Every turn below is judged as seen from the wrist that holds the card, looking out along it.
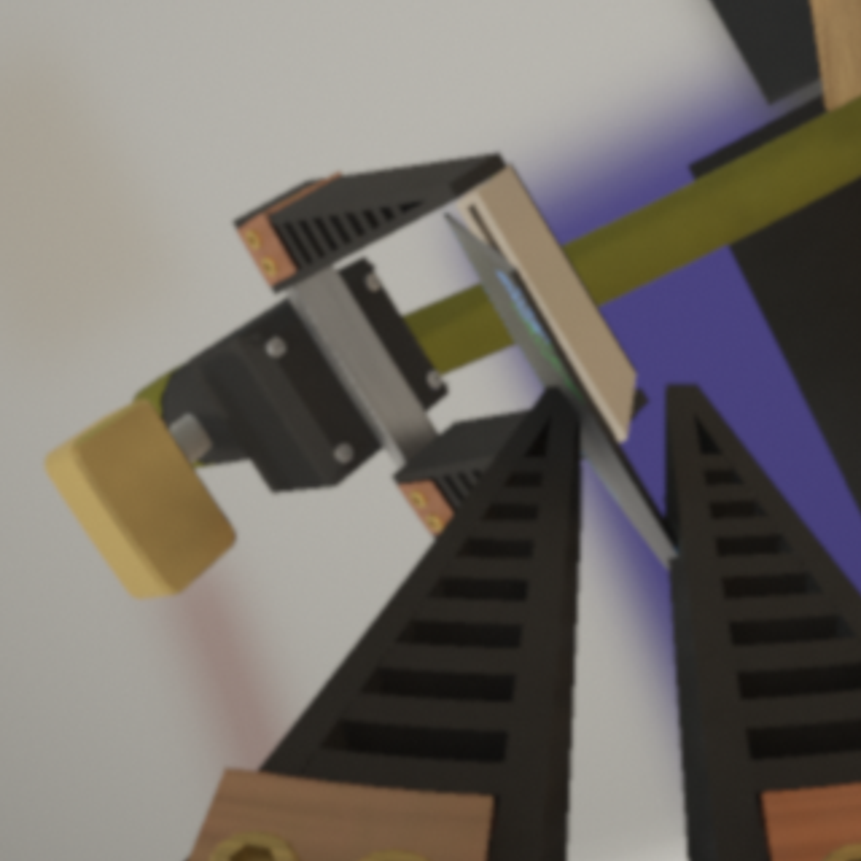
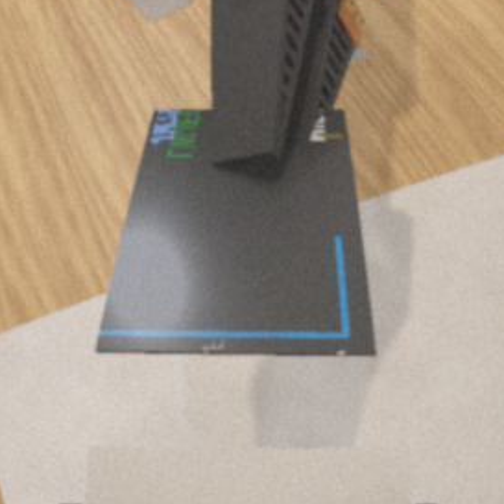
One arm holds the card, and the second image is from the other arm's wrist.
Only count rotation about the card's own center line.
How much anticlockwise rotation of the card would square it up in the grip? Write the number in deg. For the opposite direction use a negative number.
-28
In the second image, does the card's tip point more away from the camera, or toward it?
Toward
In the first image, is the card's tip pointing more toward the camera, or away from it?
Away
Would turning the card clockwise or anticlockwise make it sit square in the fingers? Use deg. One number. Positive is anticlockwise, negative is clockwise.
-28
